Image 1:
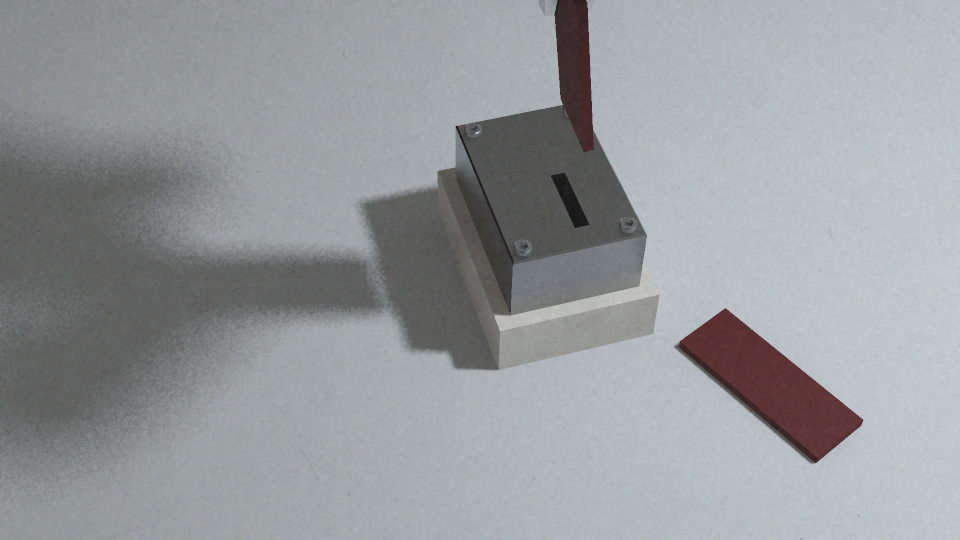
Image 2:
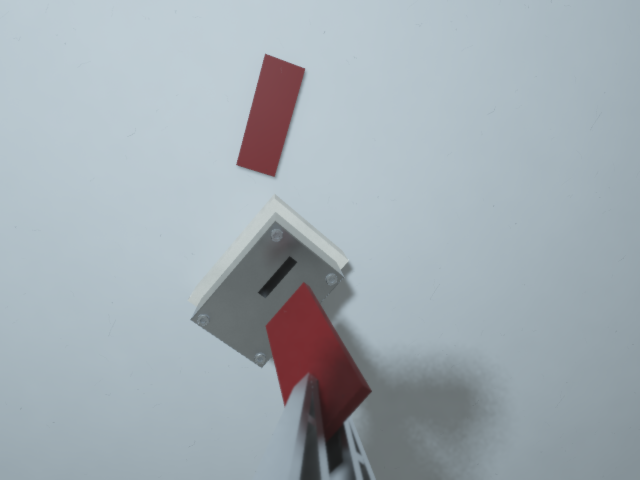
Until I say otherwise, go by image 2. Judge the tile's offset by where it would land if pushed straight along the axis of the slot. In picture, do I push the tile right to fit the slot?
No
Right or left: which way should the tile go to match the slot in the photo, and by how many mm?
Left, 4.5 mm
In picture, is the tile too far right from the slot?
Yes
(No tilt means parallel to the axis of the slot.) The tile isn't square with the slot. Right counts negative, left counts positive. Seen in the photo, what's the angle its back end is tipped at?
-8°
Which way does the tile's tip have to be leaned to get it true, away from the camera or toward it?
Away
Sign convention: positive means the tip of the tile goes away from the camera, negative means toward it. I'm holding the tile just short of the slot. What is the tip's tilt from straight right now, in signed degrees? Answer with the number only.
-2
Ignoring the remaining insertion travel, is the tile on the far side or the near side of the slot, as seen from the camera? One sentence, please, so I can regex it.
It is on the near side.
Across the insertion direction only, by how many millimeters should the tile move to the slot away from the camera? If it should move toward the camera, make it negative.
+2.4 mm
